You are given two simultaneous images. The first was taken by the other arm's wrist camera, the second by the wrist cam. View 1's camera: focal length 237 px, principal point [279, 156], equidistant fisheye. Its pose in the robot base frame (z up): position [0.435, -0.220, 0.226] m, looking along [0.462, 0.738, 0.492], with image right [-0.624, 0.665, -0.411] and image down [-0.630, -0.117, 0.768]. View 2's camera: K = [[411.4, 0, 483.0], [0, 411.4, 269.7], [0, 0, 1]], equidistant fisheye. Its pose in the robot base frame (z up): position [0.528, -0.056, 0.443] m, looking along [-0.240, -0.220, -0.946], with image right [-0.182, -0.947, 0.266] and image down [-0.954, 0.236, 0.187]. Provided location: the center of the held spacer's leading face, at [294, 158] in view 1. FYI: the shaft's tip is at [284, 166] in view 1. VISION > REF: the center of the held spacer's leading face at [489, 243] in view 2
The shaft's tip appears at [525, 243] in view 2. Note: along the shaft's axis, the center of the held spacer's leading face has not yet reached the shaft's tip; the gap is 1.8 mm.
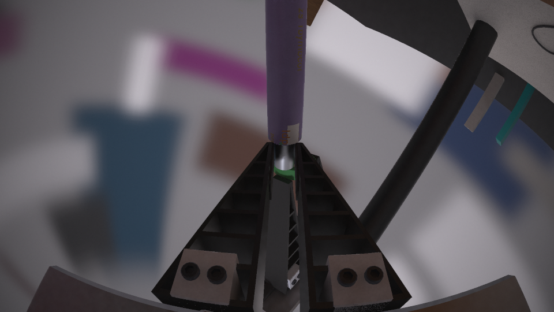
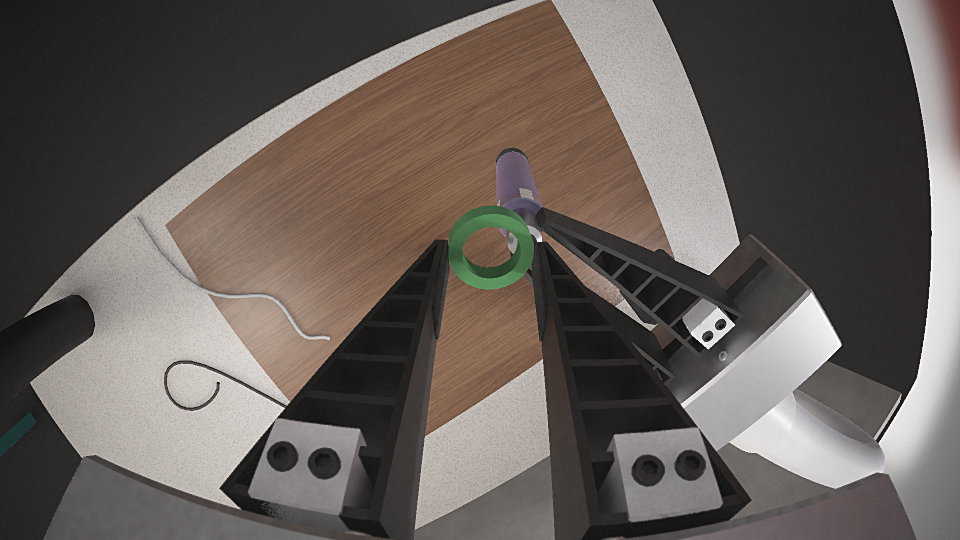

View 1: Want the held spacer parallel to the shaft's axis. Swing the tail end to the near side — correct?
No
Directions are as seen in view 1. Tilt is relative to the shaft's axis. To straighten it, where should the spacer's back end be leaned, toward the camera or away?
It should be leaned away from the camera.
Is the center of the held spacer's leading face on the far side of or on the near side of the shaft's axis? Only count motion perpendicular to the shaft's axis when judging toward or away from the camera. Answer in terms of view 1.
Far side
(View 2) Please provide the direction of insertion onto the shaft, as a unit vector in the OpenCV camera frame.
[0.02, -0.49, 0.87]
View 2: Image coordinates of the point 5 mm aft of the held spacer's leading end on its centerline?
[490, 249]
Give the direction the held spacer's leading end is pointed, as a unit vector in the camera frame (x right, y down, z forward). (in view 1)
[0.03, -0.88, -0.48]
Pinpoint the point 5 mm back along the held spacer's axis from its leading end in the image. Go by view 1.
[294, 165]
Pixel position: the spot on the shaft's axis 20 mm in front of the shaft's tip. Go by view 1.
[283, 189]
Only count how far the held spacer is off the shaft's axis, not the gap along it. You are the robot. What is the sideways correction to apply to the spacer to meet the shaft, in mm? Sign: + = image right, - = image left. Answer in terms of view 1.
-6.7 mm
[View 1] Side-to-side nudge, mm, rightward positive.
-6.7 mm
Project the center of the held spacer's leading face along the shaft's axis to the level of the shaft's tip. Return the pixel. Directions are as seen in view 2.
[489, 241]
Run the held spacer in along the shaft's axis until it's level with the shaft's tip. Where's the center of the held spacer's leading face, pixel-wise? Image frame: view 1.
[294, 156]
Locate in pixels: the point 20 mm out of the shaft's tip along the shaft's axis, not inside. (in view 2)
[529, 270]
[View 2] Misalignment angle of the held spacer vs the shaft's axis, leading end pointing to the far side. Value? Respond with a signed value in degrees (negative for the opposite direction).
-3
